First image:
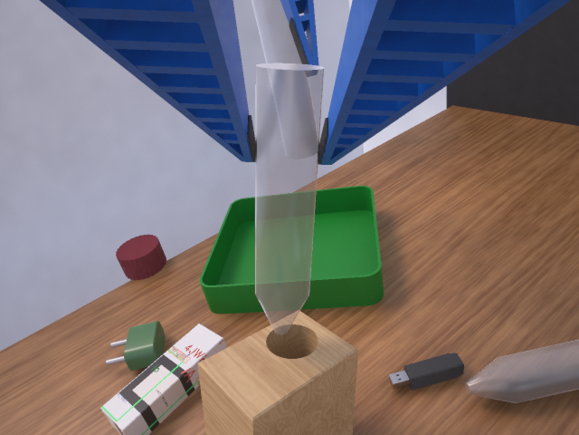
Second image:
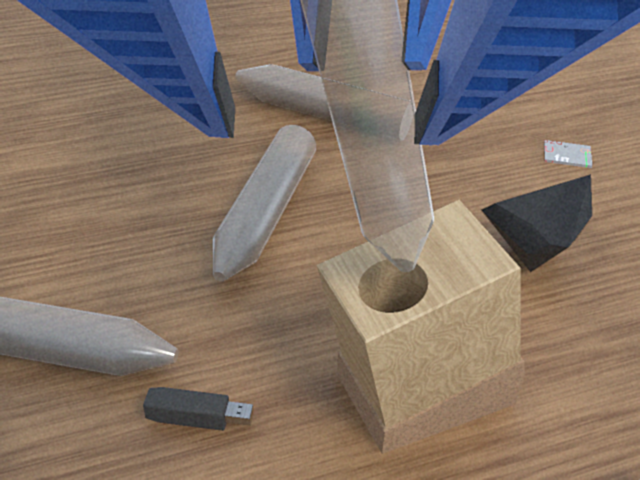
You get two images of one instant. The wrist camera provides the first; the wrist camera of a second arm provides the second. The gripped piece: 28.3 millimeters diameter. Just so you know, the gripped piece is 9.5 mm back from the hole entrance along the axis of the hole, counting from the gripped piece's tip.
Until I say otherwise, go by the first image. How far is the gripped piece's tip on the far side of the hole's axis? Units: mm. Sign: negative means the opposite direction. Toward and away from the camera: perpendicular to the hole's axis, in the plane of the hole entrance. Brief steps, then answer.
The first image: leading end at [280, 330], hole at [292, 340]
The second image: leading end at [406, 265], hole at [393, 284]
Let g be the gap along the axis, d the offset away from the first image's camera, and s the offset to the right in the first image
s ≈ -6.1 mm
In the first image it looks 5.3 mm out along the axis: 0.77 g + 0.63 d + 0.01 s = 5.3
In the second image it looks 6.7 mm out along the axis: 0.64 g - 0.72 d + 0.27 s = 6.7
Solving: g = 9.5 mm, d = -3.1 mm
Final answer: -3.1

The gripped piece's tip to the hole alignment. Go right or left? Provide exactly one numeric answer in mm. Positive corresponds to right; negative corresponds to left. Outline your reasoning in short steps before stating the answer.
Leading end at [280, 330], hole at [292, 340]
Gap along the axis ≈ 9.5 mm
Pushed straight in, it lands at [281, 344]
Its miss has a component of 11.1 px left
Scale that way ≈ 1.81 px/mm
Offset = 11.1 / 1.81 = 6.1 mm
Final answer: 6.1

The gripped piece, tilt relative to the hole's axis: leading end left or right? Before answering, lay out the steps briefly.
Leading end at [280, 330]
50 mm back along its center line: [283, 248]
If it were straight, that would be at [279, 247]
The difference has a component of 4.4 px right
At about 2.03 px/mm, that's 4.4 / 2.03 = 2.2 mm
Its rear end leans asin(2.2 / 50) = 3° that way, so its leading end points left
Final answer: Left

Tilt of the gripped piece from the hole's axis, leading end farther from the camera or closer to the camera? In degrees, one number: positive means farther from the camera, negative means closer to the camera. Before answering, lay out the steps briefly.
If it were straight, the gripped piece would be seen about 52° from end-on
It's seen about 51° from end-on
Its rear end leans 52 - 51 = 1° closer to the camera, so its leading end points farther from the camera
Final answer: 1
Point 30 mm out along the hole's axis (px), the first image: [291, 294]
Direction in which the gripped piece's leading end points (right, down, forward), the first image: [-0.04, 0.91, 0.41]
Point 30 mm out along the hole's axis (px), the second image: [383, 235]
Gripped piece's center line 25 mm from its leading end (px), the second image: [397, 222]
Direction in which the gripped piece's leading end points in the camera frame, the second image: [0.21, 0.69, 0.69]
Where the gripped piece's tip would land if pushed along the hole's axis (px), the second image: [409, 280]
